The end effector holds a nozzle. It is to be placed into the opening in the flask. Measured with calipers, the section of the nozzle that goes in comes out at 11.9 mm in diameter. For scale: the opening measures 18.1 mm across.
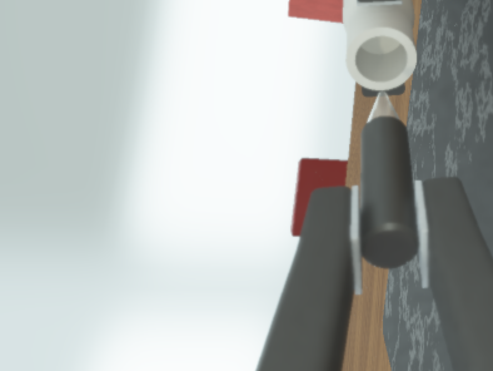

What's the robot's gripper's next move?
It's lined up and straight, so guide it straight in.
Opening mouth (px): (381, 59)
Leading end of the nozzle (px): (382, 94)
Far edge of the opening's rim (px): (382, 82)
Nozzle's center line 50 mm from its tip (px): (387, 203)
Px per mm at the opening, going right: 2.9
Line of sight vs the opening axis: 28 degrees
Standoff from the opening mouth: 19.8 mm
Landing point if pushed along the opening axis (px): (380, 64)
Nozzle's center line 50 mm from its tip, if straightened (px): (388, 201)
